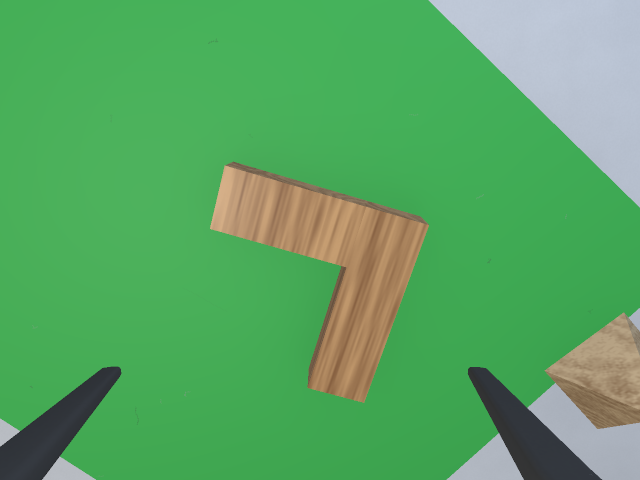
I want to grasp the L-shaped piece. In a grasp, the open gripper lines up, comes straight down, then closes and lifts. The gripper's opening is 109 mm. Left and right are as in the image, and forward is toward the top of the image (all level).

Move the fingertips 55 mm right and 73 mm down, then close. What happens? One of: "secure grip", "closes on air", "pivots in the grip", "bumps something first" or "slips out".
secure grip

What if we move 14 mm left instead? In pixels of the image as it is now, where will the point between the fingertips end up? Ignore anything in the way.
[249, 371]

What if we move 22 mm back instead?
[294, 432]

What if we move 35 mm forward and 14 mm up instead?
[288, 283]

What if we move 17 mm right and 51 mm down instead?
[342, 306]

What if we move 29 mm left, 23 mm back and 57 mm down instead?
[239, 347]

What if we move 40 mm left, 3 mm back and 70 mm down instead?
[219, 295]

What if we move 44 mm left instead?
[152, 370]
